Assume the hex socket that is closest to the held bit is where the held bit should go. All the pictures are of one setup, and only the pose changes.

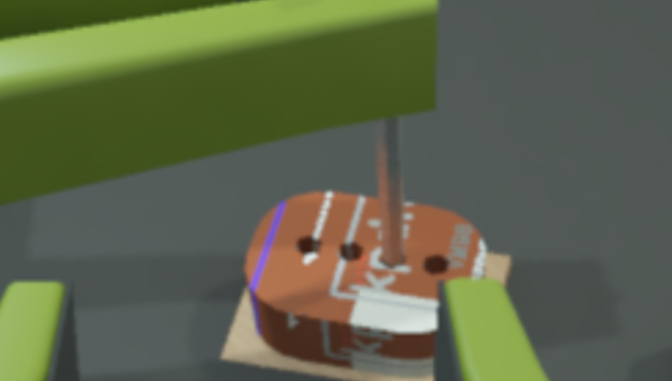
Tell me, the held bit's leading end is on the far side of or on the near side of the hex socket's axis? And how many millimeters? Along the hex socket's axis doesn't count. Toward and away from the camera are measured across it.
0.0 mm
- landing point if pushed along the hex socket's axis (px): (393, 258)
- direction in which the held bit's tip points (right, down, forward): [0.07, 0.65, 0.76]
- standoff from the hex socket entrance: 0.2 mm

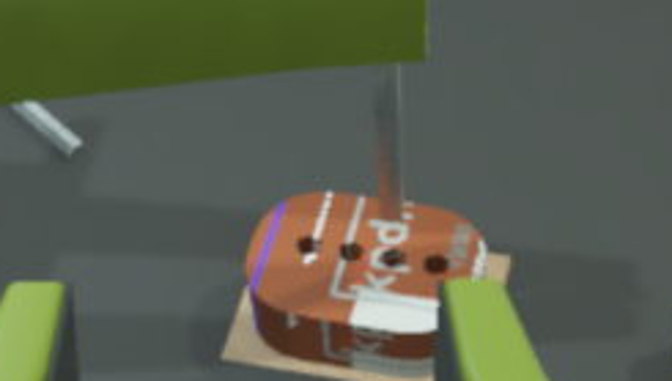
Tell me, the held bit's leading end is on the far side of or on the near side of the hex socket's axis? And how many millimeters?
0.0 mm
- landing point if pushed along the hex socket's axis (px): (393, 258)
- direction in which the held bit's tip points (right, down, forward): [0.07, 0.65, 0.76]
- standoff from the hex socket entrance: 11.8 mm

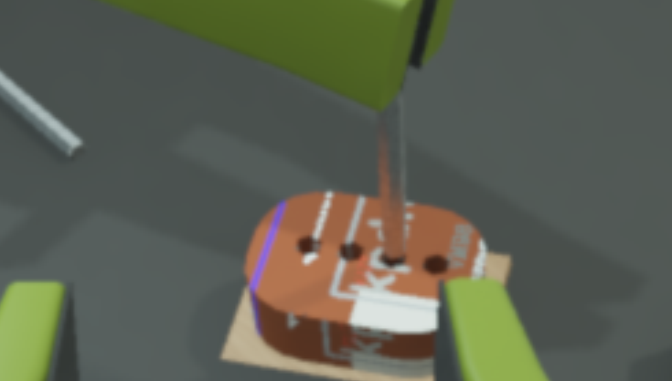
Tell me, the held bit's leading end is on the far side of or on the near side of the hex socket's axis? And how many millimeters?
0.0 mm
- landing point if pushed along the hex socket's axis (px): (394, 258)
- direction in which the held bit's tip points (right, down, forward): [0.07, 0.65, 0.76]
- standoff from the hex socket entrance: 2.3 mm
